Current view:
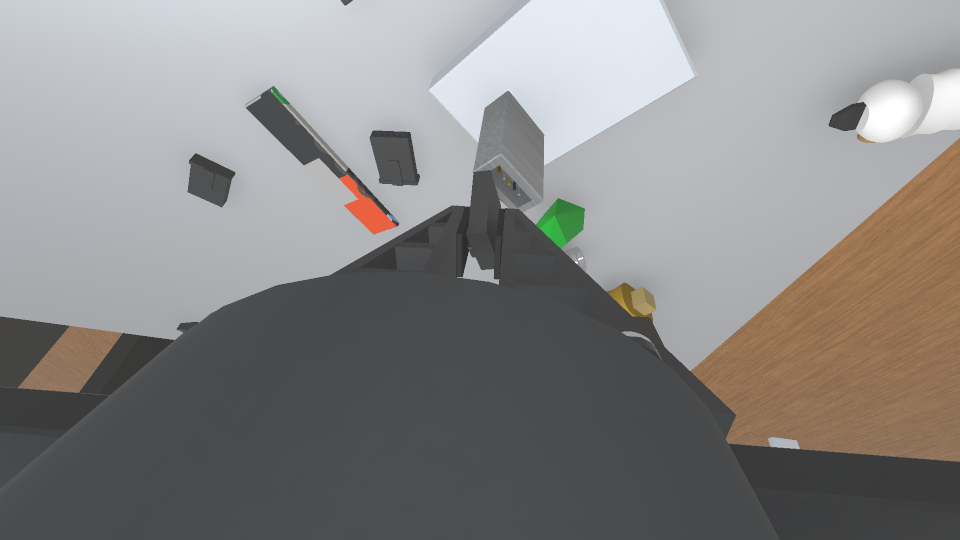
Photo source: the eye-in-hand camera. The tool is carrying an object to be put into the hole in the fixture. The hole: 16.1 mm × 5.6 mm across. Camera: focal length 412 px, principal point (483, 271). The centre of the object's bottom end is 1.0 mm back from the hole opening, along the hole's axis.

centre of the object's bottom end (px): (488, 189)
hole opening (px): (508, 187)
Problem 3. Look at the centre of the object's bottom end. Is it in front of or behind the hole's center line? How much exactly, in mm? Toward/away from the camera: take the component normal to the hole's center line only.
behind, 0.7 mm
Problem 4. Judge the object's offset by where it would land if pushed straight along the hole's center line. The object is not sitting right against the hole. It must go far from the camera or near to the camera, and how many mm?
Near to the camera, by 0.7 mm.
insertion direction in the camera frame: [0.10, -0.78, 0.62]
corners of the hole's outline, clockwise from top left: (484, 174), (499, 165), (532, 200), (517, 208)
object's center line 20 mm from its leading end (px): (484, 243)
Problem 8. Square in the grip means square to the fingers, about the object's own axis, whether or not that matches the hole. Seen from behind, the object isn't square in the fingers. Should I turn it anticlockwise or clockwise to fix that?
clockwise
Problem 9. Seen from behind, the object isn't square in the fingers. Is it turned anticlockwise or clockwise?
anticlockwise
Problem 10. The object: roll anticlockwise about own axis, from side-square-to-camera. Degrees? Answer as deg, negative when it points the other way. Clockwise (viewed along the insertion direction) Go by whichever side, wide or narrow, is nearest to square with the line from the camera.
16
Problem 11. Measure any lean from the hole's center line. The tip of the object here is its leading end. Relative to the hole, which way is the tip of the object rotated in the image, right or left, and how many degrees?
Left, 3 degrees
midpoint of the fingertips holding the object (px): (484, 226)
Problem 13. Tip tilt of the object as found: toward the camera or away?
As found, the tip is tilted 6° toward the camera.
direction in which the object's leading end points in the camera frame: [0.06, -0.84, 0.54]
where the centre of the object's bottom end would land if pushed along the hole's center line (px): (488, 187)
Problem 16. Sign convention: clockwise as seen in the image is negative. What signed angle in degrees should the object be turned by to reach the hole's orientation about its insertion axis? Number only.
28
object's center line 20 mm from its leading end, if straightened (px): (481, 237)
